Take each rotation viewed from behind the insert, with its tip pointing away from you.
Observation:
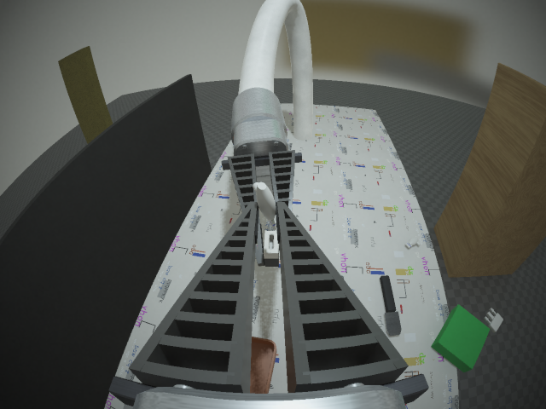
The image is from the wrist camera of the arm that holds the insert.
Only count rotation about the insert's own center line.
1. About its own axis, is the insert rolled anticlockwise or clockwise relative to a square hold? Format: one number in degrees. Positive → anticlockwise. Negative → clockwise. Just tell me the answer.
+24.1
